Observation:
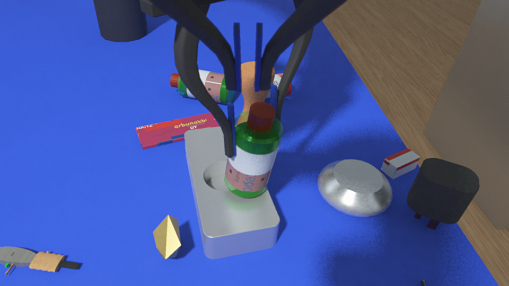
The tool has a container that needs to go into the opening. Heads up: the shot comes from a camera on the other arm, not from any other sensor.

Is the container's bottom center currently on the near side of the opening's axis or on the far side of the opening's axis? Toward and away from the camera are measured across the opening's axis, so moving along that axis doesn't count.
near side

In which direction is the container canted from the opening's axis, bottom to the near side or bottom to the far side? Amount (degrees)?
far side, 5°

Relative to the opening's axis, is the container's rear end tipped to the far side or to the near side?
near side

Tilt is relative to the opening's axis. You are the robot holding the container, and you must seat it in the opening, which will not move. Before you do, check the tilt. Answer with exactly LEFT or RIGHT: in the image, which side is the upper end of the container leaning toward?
RIGHT

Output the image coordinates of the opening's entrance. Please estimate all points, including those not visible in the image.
(225, 175)

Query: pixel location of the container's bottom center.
(245, 181)

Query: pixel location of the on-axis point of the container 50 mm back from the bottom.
(256, 134)

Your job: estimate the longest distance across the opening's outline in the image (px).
44 px

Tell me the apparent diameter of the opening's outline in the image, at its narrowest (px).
30 px

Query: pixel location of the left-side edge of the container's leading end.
(226, 180)

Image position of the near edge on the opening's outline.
(224, 191)

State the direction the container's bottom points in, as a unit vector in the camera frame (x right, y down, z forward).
[-0.16, 0.71, 0.69]

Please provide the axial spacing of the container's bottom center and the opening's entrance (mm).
2.9 mm

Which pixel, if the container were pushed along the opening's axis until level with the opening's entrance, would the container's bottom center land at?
(245, 184)
